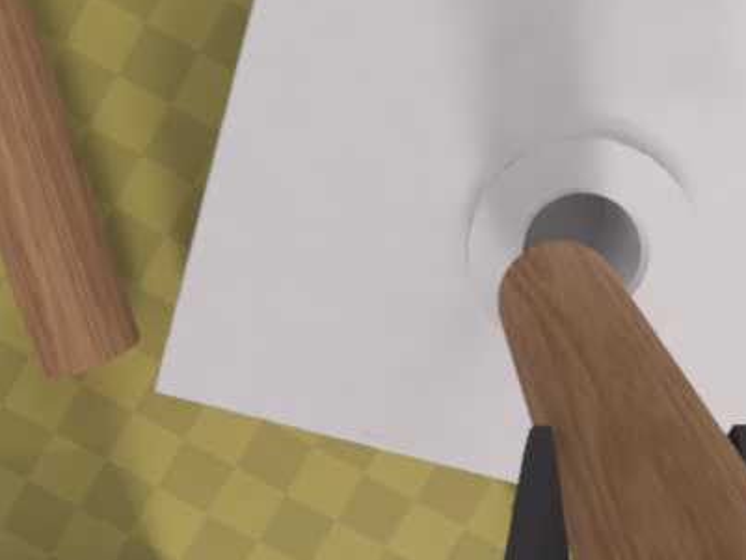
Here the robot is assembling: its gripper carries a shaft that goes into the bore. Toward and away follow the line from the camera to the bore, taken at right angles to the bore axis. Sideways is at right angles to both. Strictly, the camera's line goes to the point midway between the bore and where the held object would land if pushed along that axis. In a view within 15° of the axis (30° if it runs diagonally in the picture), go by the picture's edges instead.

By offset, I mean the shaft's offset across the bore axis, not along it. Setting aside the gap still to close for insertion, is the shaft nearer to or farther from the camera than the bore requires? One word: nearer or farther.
farther
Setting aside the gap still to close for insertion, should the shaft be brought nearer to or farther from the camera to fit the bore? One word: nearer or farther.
nearer
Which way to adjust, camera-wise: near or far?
Near.
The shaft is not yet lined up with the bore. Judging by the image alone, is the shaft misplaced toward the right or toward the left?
Toward the left
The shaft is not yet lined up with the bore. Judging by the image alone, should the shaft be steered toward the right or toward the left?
Toward the right
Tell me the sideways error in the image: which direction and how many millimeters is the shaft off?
Left, 6.0 mm
